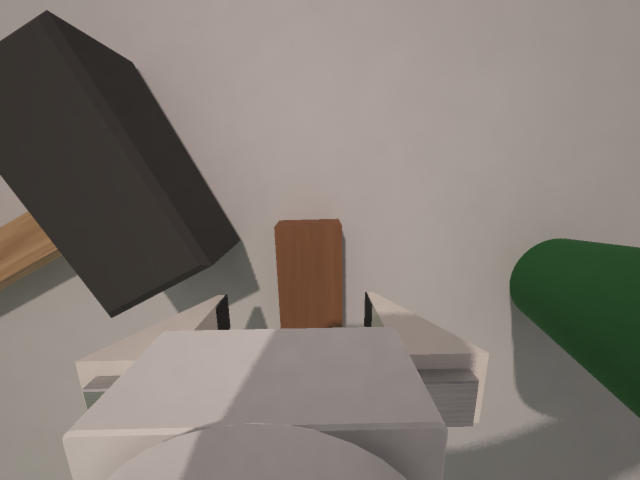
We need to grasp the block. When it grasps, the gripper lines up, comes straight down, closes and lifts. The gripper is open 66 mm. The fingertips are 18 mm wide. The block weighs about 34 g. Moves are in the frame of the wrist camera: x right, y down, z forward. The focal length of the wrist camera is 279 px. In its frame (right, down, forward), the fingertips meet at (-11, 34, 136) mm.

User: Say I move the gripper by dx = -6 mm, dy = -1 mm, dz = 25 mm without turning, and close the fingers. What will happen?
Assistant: It's held firmly, and lifts cleanly.
